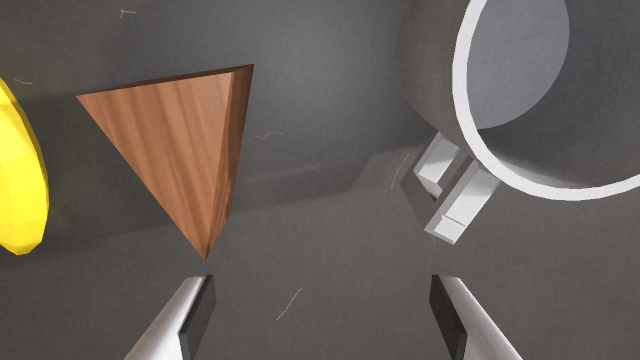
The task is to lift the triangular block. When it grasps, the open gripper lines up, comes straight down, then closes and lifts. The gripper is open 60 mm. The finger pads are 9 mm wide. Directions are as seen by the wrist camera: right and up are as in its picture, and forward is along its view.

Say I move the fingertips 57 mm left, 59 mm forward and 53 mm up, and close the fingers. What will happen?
It's held firmly, and lifts cleanly.

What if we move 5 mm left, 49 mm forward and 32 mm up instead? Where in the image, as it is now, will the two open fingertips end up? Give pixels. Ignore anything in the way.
[236, 175] and [382, 175]

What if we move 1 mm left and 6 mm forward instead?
[218, 281] and [420, 281]

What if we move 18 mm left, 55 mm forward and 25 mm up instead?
[210, 192] and [350, 191]

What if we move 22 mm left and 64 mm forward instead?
[206, 246] and [339, 246]

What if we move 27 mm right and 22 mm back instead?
[310, 316] and [583, 316]
